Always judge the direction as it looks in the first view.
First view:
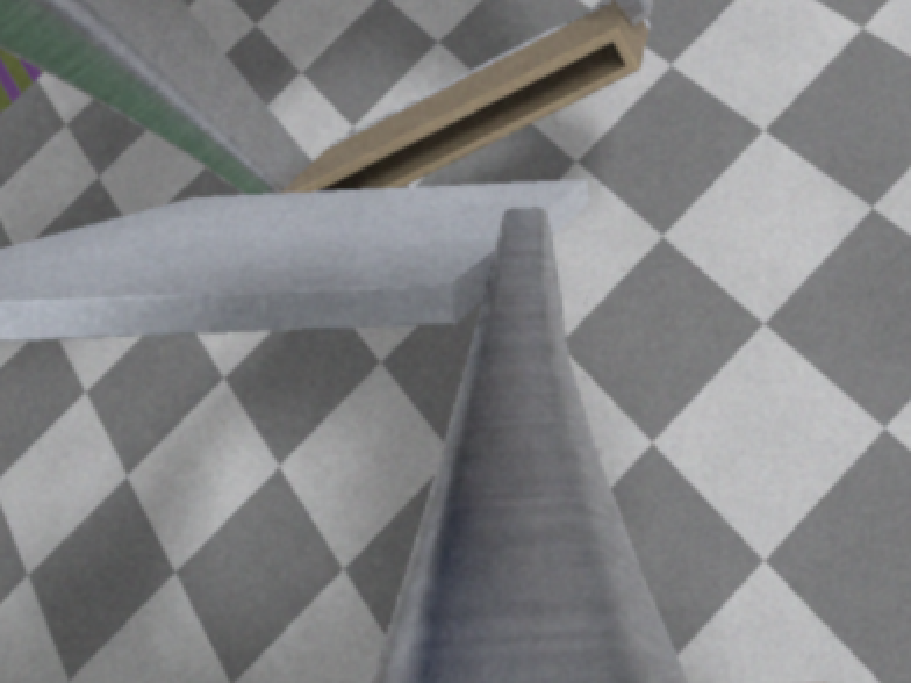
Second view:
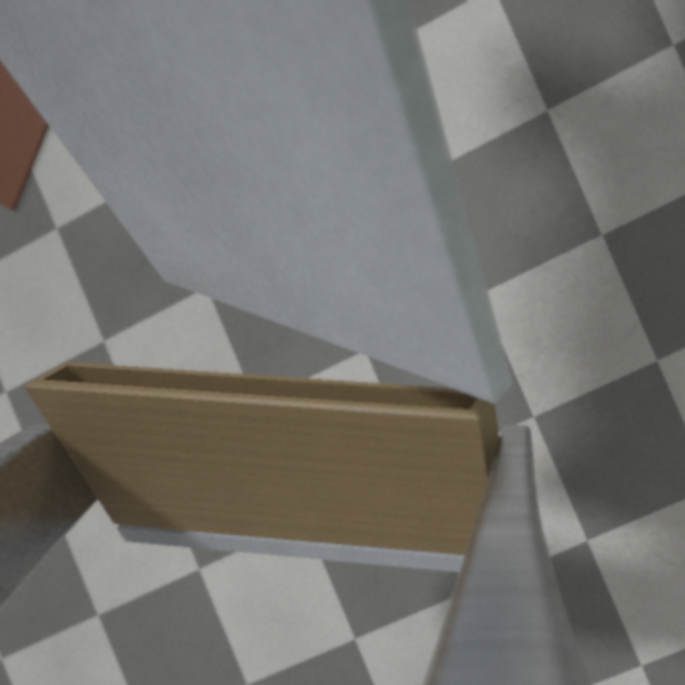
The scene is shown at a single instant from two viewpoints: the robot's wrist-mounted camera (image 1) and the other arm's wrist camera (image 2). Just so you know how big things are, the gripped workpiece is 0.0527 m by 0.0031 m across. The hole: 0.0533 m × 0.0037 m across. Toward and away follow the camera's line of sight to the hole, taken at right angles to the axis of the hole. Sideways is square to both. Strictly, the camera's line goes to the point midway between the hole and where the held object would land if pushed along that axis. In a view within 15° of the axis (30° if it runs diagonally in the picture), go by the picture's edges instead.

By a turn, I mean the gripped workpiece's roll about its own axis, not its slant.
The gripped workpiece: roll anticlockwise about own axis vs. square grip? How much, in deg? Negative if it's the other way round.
1
